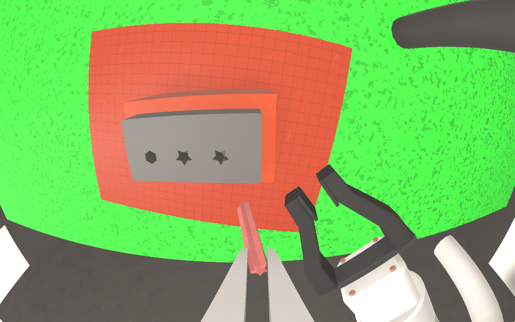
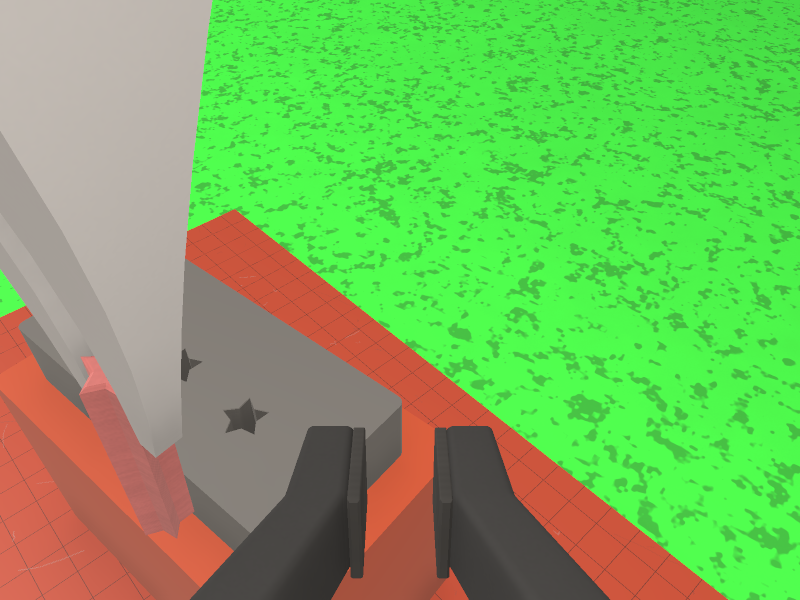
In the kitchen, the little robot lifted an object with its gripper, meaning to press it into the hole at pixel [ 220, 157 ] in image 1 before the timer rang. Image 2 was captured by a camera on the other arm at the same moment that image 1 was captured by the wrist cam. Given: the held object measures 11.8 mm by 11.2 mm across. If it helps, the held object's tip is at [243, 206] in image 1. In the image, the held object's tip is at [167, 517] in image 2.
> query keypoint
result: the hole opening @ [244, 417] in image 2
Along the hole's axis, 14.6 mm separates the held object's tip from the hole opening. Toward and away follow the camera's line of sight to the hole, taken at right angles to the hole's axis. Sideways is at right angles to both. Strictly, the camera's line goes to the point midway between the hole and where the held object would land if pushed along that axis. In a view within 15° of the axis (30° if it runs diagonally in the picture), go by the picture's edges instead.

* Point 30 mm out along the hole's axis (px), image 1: [213, 172]
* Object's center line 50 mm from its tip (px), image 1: [255, 251]
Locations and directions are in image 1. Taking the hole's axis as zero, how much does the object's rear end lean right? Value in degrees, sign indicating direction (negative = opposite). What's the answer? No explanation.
+11
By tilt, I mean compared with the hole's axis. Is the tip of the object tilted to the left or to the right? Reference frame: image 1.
The tip is tilted to the left.
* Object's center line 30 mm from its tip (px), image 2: [147, 463]
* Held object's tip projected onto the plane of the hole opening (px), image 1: [244, 196]
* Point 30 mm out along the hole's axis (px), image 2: [226, 348]
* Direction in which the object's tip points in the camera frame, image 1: [-0.19, -0.40, 0.90]
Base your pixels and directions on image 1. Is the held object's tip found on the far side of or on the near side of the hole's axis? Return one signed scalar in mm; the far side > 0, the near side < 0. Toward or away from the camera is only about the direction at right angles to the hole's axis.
+31.4
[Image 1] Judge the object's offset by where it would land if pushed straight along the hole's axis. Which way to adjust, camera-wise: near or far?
Near.
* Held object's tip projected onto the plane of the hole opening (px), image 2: [181, 547]
